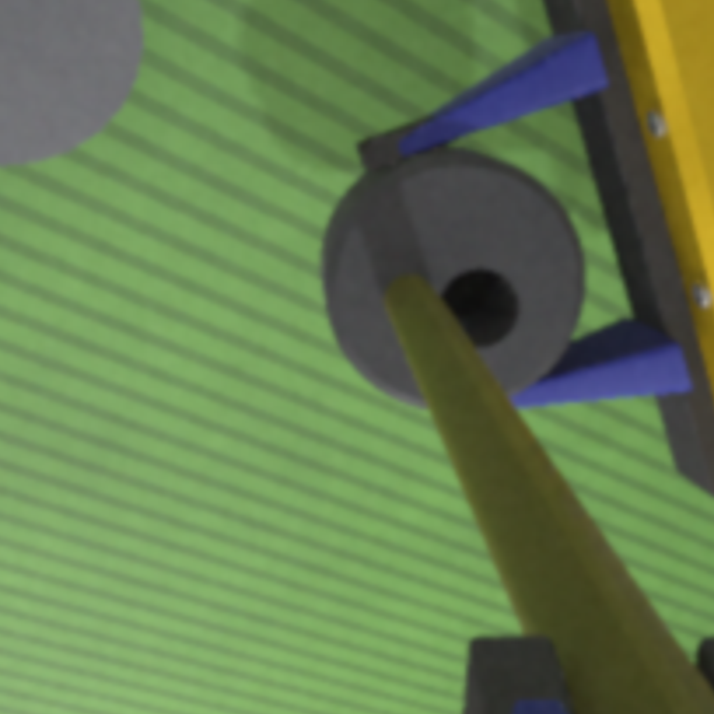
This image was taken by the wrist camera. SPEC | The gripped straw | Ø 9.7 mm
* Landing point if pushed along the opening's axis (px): [409, 298]
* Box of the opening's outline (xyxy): [437, 268, 519, 348]
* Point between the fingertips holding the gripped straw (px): [615, 691]
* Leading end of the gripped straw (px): [409, 299]
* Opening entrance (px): [478, 308]

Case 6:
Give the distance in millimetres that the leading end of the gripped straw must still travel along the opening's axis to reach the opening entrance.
Hard to tell when looking along the axis: roughly 0 to 13 mm. A side view would settle it.
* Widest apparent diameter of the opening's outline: 83 px
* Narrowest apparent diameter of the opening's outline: 79 px
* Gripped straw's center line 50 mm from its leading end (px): [443, 360]

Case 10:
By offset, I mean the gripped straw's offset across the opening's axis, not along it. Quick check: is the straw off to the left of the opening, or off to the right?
It's off to the left.

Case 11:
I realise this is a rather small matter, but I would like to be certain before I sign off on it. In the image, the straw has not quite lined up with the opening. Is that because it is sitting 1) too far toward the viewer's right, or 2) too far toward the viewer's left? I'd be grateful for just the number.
2
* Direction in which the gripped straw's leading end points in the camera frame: [0.02, -0.24, 0.97]
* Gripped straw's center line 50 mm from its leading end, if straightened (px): [443, 360]
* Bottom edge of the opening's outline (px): [476, 348]
